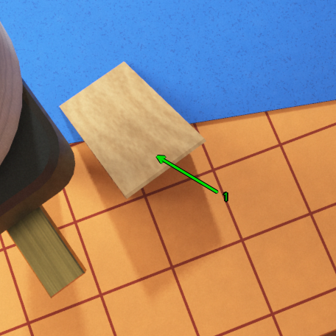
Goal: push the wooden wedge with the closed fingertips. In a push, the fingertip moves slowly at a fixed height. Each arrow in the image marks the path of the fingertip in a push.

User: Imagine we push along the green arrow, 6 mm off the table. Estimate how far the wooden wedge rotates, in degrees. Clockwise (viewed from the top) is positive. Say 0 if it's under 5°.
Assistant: 0

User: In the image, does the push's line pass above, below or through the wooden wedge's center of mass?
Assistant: Through it

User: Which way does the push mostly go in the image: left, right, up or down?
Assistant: left

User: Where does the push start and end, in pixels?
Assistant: From (216, 191) to (157, 156)
